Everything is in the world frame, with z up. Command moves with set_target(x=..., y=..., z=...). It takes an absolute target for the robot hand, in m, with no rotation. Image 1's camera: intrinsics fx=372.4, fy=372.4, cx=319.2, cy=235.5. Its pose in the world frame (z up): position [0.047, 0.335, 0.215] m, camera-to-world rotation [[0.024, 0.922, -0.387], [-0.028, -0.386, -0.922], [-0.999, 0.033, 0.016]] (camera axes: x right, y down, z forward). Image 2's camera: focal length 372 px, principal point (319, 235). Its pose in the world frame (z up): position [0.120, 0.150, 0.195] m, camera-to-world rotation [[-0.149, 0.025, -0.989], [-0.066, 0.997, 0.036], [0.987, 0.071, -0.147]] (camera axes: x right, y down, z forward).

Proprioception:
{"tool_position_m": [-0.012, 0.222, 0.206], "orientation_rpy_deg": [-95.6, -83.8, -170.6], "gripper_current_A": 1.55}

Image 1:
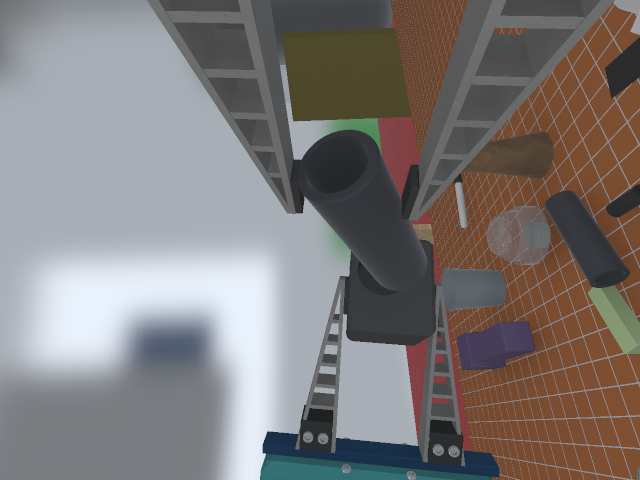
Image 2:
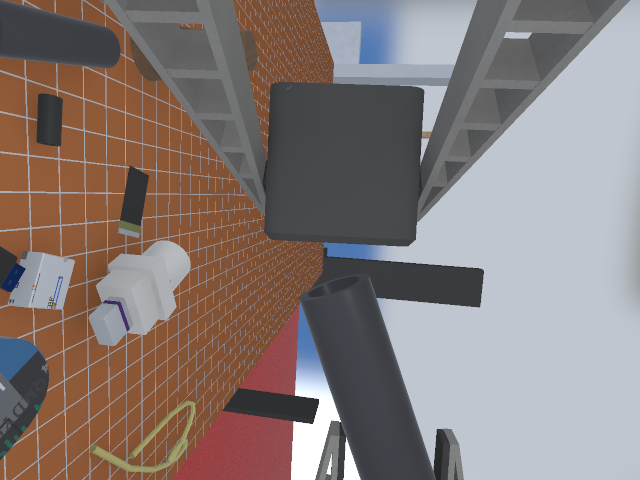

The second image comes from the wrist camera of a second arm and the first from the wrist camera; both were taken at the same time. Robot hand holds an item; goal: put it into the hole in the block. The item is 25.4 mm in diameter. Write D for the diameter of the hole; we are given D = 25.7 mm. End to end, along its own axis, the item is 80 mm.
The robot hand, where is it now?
[-0.012, 0.222, 0.206]
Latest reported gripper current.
1.55 A
